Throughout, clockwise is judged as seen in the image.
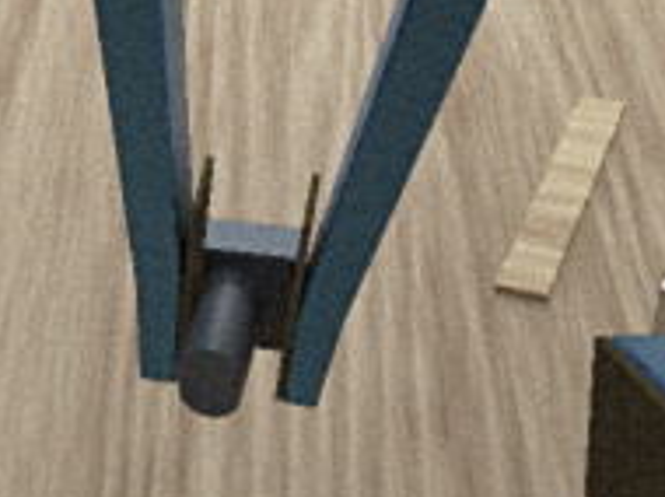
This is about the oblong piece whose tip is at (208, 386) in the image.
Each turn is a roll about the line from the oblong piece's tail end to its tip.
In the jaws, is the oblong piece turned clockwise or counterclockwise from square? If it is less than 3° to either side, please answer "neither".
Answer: counterclockwise
